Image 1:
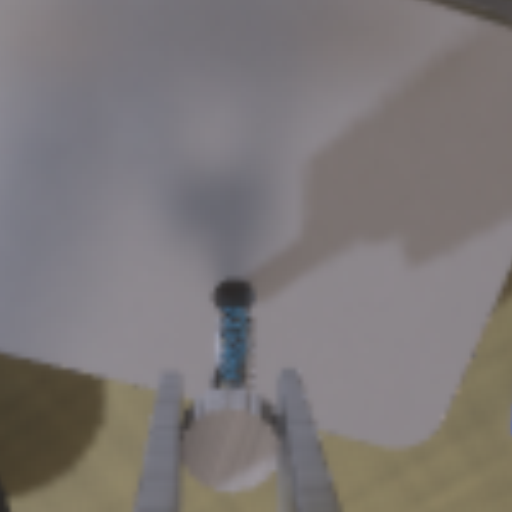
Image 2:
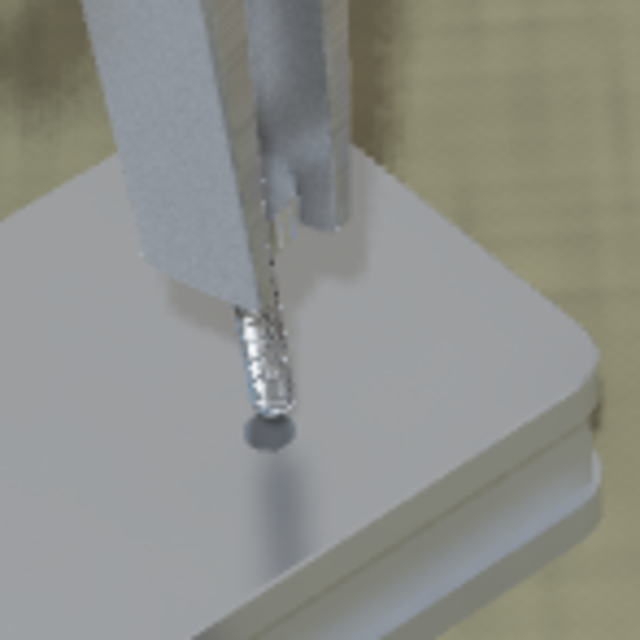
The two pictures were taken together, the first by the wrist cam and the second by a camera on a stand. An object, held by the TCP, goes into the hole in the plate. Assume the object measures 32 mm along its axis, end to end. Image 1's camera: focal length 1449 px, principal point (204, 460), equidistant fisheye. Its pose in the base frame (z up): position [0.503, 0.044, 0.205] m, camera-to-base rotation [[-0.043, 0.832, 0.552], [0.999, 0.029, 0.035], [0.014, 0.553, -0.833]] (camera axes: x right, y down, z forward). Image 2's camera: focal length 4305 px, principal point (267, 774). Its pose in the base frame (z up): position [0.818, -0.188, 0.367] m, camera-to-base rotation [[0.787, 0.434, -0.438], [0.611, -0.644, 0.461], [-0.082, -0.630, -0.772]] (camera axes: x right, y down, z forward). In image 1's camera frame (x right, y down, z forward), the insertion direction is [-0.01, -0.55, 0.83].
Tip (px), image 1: (235, 322)
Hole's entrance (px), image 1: (234, 297)
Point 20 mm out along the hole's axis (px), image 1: (238, 368)
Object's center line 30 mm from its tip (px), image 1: (230, 440)
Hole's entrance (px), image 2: (269, 431)
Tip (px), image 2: (272, 399)
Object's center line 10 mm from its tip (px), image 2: (262, 337)
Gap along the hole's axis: 5.5 mm
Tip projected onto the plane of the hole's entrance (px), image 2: (276, 434)
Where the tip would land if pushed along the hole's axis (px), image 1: (233, 303)
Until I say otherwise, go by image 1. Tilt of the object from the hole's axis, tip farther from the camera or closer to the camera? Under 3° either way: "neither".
neither
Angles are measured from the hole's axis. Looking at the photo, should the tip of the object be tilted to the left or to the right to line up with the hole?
To the left.
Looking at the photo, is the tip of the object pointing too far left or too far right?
It's pointing too far right.
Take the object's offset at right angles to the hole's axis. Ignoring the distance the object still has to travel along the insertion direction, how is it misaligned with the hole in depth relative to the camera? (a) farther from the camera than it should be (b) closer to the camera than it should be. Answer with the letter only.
a
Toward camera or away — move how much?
1.0 mm toward the camera.
